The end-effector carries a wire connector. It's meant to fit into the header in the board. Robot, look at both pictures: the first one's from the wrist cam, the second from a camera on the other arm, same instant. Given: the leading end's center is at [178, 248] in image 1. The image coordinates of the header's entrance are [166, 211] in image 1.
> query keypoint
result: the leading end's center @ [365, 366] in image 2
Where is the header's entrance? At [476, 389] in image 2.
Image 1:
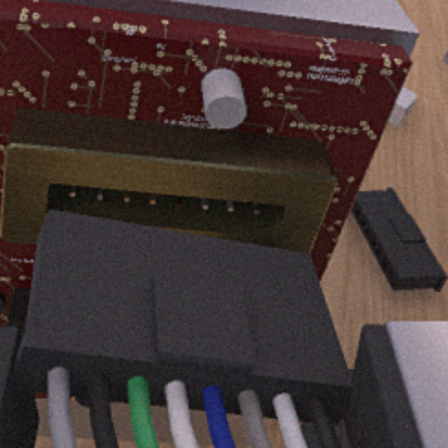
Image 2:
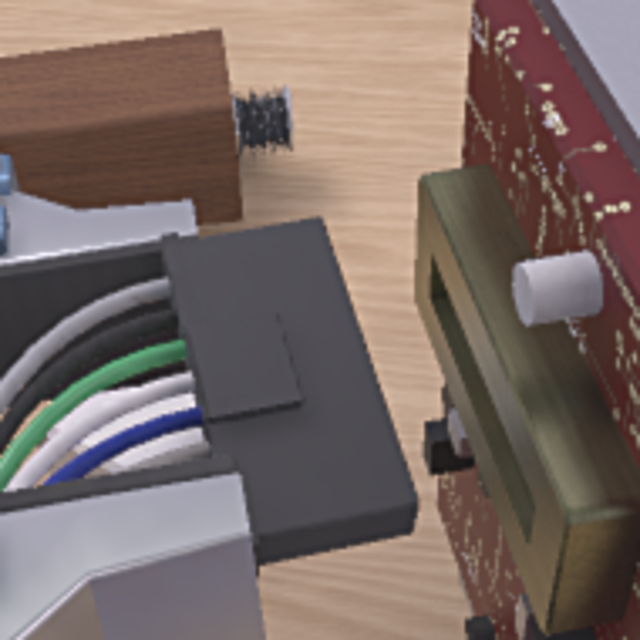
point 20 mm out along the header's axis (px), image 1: [170, 338]
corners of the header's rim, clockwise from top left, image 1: [48, 182], [287, 205], [275, 237], [44, 216]
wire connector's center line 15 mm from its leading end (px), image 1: [190, 363]
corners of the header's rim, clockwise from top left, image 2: [431, 251], [536, 505], [528, 548], [429, 296]
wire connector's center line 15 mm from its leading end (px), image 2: [223, 393]
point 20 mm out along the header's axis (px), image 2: [294, 422]
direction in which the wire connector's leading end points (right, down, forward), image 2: [0.98, -0.19, 0.11]
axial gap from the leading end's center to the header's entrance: 12.3 mm
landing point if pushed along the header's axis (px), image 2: [481, 345]
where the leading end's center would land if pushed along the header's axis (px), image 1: [174, 178]
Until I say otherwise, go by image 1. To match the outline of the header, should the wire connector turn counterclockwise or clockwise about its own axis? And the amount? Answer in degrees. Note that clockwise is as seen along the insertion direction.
counterclockwise, 9°
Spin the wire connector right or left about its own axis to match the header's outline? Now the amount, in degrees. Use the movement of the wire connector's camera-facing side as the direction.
left, 9°
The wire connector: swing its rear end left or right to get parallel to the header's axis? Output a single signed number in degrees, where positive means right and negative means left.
-3
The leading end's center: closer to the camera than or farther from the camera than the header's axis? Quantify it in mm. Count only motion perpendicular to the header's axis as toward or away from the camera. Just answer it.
closer, 6.8 mm
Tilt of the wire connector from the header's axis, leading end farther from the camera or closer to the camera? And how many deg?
farther, 1°
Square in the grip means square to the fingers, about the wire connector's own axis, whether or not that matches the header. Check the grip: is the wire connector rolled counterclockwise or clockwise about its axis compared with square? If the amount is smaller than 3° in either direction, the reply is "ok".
clockwise
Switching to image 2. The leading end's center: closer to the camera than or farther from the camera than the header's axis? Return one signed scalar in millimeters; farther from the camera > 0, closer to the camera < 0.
-5.4
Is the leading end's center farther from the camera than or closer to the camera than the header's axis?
closer
